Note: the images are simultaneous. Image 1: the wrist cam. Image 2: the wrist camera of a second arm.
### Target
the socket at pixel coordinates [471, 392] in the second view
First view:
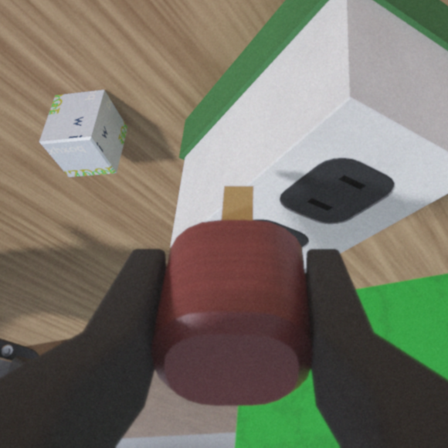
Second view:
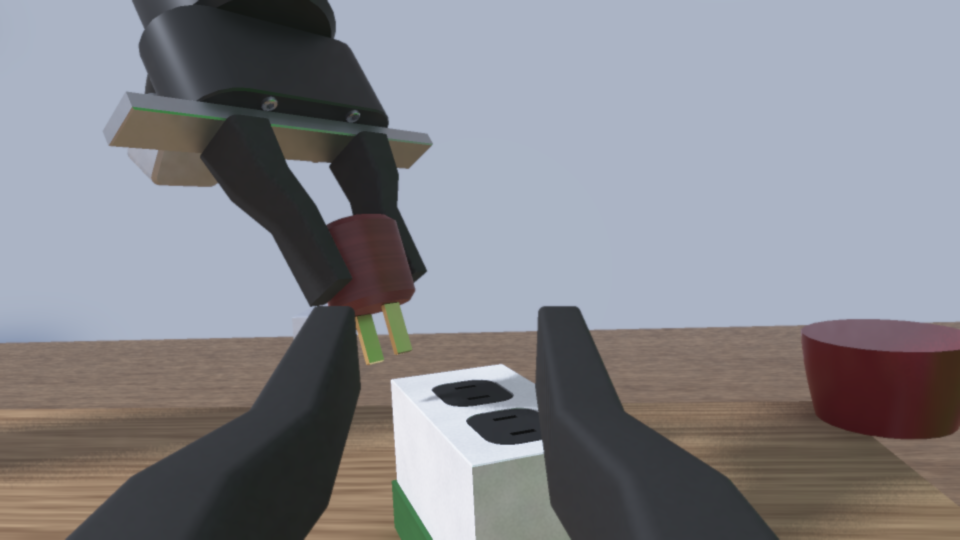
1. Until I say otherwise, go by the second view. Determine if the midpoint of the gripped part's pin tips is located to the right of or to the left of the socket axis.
left
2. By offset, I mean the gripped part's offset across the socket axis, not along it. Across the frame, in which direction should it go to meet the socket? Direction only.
right
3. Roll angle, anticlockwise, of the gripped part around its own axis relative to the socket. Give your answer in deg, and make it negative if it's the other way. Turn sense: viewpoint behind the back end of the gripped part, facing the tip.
+34
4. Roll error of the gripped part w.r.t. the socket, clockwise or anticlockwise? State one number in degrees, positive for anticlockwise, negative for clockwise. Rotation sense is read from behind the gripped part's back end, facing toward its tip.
+34
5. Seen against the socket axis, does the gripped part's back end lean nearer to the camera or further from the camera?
further
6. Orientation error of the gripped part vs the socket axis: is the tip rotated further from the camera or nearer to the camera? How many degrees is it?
nearer, 16°
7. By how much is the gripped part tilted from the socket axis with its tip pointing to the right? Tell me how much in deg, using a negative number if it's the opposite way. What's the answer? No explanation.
+13
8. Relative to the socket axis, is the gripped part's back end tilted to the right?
no
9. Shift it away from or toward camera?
Away
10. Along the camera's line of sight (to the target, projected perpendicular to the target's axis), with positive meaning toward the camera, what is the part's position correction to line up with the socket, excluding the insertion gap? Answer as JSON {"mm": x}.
{"mm": -8.6}
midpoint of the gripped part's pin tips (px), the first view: [239, 211]
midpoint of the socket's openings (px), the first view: [335, 193]
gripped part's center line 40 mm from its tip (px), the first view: [232, 357]
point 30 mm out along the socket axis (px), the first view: [336, 303]
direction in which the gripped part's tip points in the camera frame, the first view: [0.00, -0.62, 0.79]
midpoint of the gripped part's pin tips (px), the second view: [389, 358]
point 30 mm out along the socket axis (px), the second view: [467, 299]
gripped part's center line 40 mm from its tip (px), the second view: [354, 233]
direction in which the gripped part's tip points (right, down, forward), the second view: [0.29, 0.95, -0.14]
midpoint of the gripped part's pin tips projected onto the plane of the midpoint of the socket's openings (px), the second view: [392, 405]
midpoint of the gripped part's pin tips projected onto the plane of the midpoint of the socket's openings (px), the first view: [244, 158]
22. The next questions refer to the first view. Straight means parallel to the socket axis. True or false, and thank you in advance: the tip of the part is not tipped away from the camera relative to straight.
False
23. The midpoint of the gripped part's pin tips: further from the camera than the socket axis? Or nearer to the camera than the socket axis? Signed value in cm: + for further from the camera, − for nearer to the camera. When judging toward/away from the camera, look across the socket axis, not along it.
-1.35
